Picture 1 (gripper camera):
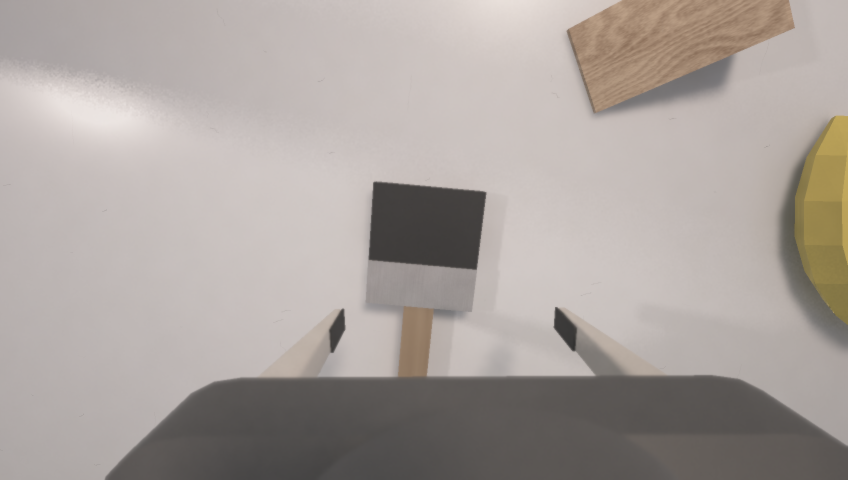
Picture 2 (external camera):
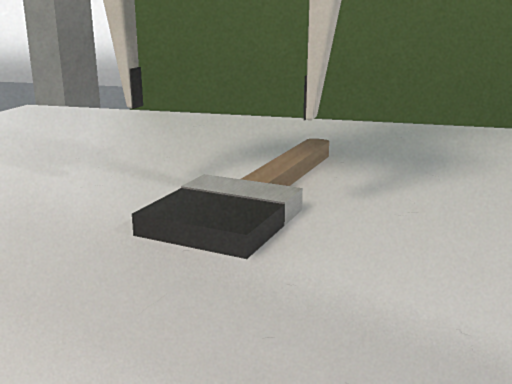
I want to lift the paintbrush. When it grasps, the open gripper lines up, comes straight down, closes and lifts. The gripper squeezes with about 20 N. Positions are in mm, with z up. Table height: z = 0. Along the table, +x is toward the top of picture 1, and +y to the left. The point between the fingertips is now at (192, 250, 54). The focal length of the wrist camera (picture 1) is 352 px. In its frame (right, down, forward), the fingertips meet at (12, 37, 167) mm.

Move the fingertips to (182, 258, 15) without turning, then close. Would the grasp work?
No.
